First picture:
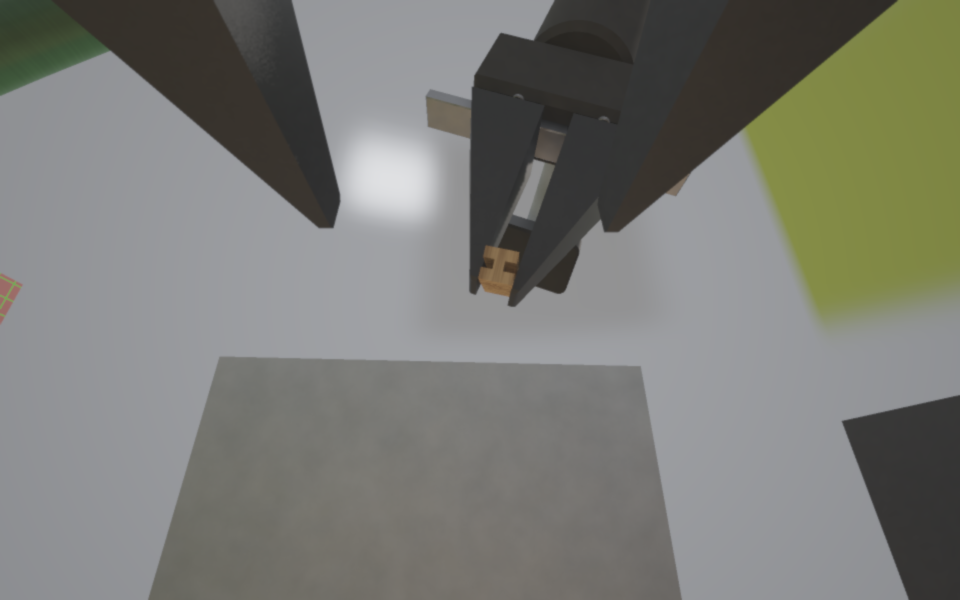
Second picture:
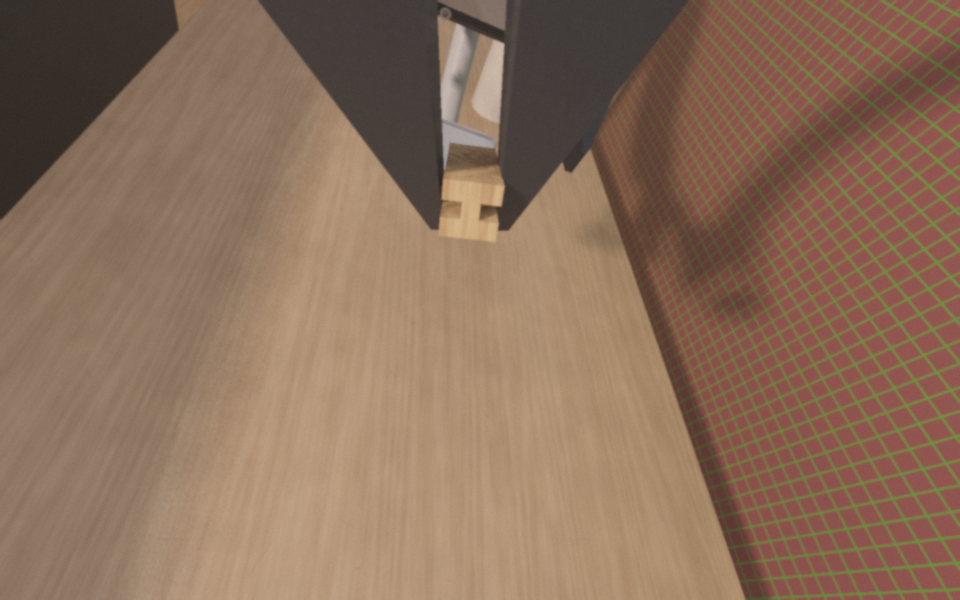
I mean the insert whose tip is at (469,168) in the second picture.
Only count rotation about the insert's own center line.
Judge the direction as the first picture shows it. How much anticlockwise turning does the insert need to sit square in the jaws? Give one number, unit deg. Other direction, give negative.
-6.0
